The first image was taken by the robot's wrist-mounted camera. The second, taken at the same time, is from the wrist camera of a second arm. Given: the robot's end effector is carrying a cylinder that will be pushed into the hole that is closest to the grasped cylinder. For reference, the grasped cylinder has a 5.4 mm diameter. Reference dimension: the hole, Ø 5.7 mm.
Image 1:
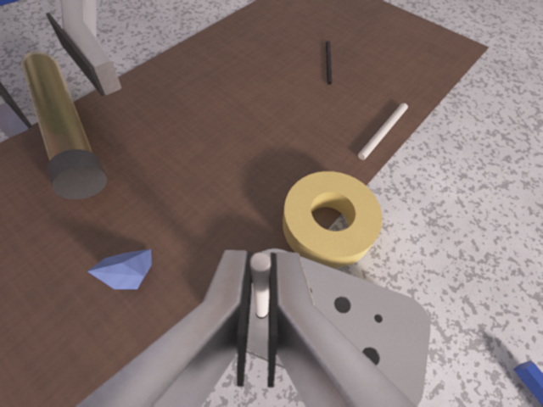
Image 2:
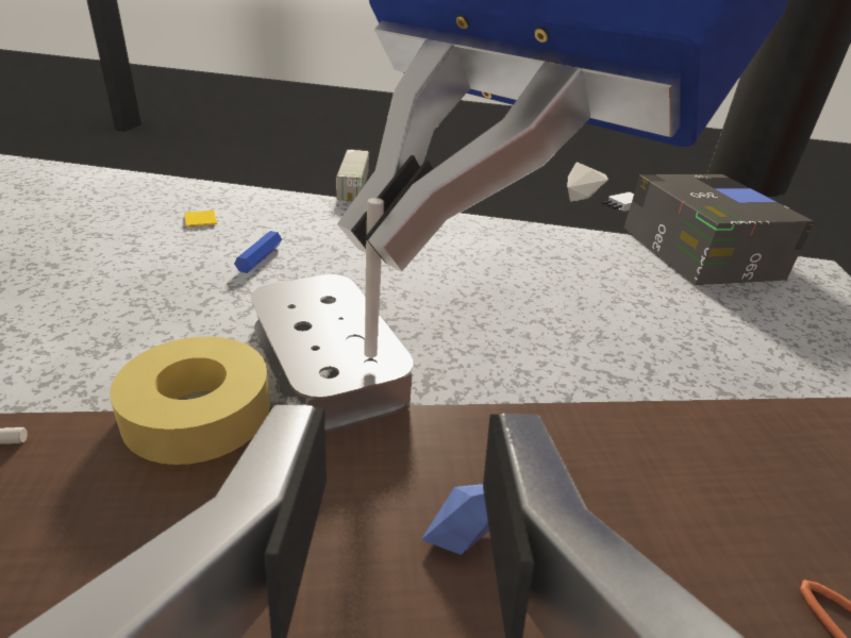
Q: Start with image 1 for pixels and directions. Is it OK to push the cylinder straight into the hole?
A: Yes. It's lined up and straight, so push it straight in.
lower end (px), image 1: [261, 310]
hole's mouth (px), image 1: [261, 312]
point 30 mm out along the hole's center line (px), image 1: [261, 295]
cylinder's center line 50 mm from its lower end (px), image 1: [260, 275]
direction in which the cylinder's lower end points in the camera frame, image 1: [-0.02, 0.51, 0.86]
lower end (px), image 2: [370, 354]
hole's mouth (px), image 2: [370, 362]
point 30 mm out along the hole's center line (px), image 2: [372, 296]
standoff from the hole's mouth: 3.9 mm
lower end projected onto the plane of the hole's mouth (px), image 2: [370, 362]
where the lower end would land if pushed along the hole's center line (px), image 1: [261, 312]
